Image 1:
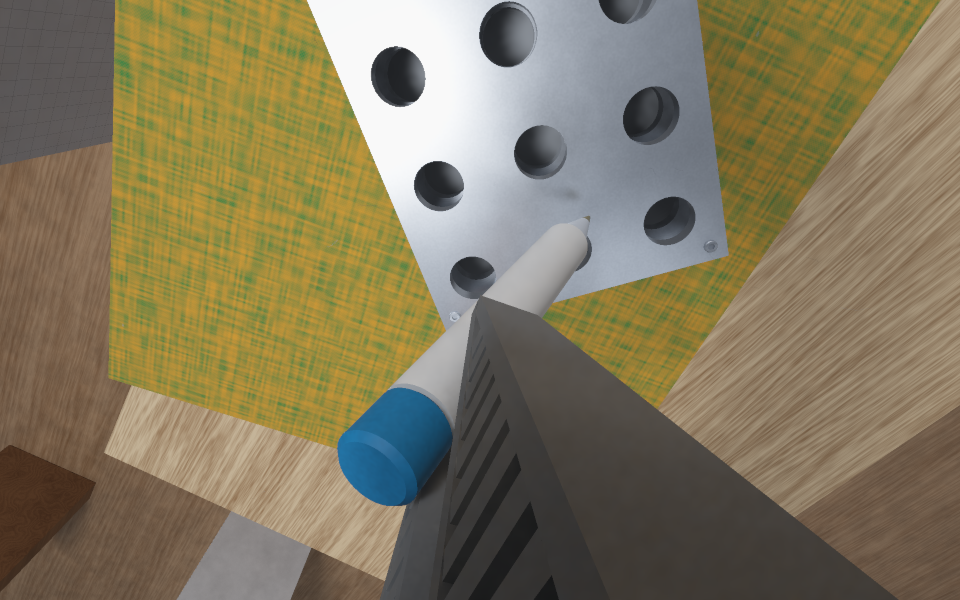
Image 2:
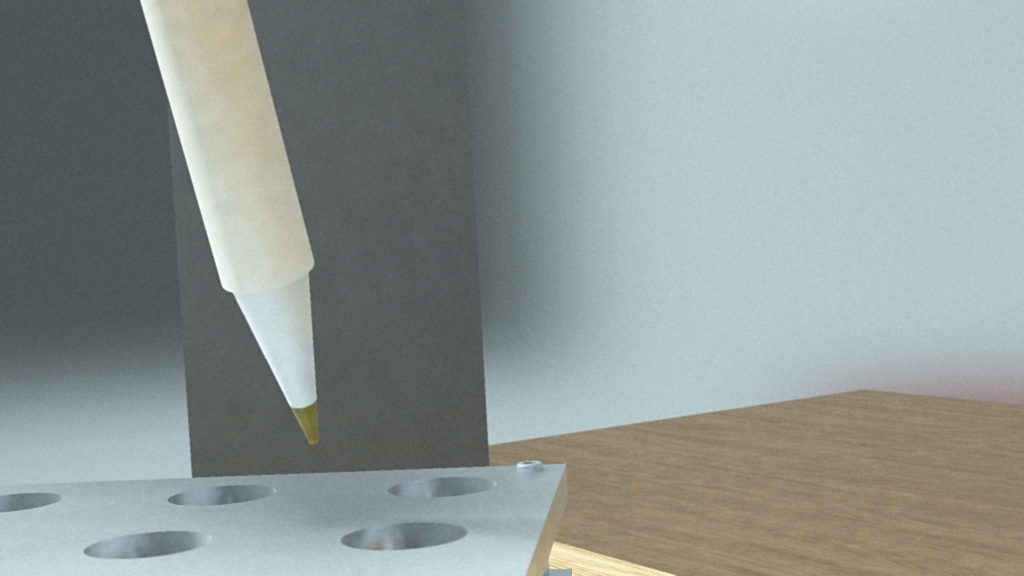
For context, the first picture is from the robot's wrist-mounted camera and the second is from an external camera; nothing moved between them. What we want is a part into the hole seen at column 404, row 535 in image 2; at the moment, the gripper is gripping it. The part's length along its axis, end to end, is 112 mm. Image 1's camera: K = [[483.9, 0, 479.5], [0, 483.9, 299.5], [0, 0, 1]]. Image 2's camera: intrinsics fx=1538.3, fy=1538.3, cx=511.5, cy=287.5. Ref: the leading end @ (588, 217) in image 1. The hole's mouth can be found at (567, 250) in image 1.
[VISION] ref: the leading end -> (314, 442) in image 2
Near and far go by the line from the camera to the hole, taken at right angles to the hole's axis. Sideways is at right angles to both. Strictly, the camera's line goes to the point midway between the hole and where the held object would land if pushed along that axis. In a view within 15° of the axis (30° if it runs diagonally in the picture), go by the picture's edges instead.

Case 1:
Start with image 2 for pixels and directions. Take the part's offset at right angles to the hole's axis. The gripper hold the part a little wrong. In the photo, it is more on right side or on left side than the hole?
Left side
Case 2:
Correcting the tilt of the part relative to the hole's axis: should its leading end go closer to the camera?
Yes
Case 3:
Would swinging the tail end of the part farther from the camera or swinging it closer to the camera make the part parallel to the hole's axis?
Farther
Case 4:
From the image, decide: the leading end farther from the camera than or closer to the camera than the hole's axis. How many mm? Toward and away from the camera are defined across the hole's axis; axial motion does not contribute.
Farther, 11 mm
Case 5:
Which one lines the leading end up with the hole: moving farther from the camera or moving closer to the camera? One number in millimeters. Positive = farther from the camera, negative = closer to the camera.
-11
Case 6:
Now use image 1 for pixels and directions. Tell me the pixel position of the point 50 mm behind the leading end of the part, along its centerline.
(535, 280)
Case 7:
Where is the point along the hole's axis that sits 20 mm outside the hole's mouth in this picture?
(574, 273)
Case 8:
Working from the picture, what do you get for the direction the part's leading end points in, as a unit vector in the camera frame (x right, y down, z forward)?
[0.42, -0.43, 0.80]
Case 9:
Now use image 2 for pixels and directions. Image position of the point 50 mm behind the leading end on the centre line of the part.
(220, 98)
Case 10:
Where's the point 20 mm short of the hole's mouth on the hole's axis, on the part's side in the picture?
(395, 385)
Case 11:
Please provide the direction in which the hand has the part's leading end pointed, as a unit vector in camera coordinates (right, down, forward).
[0.18, 0.90, 0.40]
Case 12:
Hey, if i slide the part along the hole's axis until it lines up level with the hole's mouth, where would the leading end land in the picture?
(319, 525)
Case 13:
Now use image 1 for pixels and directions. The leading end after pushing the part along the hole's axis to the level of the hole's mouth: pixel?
(583, 207)
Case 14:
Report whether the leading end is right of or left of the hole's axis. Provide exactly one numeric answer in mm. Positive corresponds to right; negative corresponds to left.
10
